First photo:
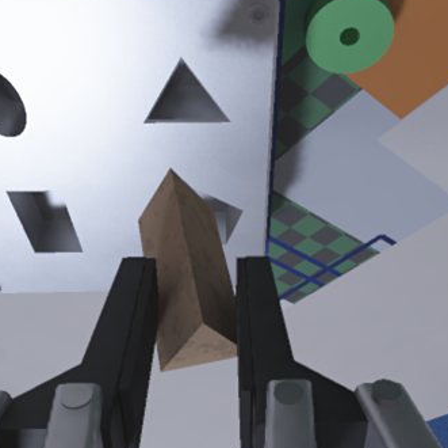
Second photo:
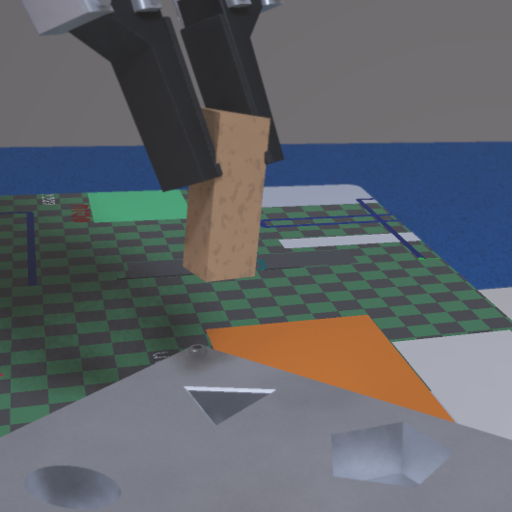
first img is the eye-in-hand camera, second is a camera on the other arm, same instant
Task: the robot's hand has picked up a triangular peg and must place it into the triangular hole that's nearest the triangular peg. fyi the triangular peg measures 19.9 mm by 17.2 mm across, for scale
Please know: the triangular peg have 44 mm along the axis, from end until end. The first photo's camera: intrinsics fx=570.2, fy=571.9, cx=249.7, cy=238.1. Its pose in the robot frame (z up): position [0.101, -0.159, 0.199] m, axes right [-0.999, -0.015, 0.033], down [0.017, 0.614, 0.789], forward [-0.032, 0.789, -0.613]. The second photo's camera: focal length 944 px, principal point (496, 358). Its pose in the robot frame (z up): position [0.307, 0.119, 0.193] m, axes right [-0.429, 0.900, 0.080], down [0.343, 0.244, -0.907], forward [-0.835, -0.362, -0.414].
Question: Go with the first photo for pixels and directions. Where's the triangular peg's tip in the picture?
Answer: (174, 199)
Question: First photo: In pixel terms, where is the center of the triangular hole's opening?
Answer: (185, 102)
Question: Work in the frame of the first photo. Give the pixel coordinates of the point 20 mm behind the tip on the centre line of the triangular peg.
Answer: (186, 261)
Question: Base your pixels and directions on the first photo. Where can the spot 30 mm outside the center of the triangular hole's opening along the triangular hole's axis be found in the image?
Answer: (181, 174)
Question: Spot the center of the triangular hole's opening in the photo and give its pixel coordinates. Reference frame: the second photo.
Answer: (225, 400)
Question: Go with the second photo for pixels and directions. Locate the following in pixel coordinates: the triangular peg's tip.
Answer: (214, 274)
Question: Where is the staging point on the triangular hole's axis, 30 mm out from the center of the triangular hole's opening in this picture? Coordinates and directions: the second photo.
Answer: (221, 304)
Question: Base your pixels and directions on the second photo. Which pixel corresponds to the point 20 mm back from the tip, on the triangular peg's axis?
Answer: (221, 202)
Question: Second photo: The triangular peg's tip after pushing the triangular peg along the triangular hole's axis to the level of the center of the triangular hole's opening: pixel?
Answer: (220, 401)
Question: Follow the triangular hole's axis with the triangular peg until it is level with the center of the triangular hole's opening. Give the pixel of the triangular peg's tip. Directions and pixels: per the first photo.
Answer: (180, 100)
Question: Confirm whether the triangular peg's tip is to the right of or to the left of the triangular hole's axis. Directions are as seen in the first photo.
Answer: left
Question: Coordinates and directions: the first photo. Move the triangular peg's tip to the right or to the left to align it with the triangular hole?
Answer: right
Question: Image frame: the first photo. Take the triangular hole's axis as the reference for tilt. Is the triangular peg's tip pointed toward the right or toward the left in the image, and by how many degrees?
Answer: Toward the left, 11°
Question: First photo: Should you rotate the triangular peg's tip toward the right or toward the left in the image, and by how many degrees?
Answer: Toward the right, 11°
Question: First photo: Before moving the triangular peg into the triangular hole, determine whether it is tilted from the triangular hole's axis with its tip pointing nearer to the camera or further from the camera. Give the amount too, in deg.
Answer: 2 degrees further
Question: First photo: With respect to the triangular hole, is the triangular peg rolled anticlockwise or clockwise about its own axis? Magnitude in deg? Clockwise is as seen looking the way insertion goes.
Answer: 1 degree clockwise
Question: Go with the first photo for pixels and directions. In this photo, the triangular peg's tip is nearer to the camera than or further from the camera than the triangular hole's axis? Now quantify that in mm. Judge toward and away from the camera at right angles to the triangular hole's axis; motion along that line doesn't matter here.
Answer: 0.3 mm nearer
